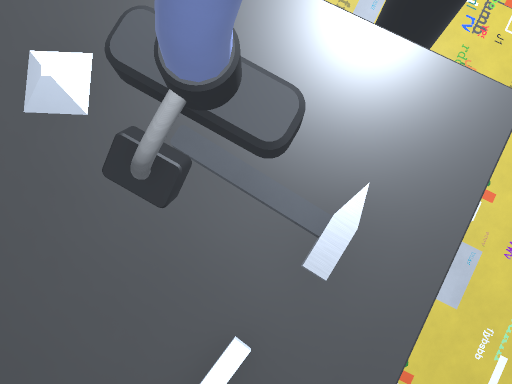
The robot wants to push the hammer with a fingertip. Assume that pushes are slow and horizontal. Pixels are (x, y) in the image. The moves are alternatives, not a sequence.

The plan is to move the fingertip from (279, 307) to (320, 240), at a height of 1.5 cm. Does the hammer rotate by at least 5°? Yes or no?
No

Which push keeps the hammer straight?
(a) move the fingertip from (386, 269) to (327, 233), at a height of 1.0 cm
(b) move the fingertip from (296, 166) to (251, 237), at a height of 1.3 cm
(a)

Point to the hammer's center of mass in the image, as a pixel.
(326, 231)

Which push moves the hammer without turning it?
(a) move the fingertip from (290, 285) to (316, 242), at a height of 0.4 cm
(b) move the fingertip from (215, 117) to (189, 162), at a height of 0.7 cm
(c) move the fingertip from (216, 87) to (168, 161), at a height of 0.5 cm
(a)

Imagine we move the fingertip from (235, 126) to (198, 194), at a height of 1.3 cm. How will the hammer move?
It slides, and turns counterclockwise by about 25° (seen from above).

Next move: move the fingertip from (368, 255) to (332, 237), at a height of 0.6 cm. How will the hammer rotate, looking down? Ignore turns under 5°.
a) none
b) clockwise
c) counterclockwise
a

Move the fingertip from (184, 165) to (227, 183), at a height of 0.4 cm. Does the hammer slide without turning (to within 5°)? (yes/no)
yes

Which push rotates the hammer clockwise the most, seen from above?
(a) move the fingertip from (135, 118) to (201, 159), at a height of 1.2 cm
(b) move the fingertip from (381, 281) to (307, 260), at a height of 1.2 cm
(b)
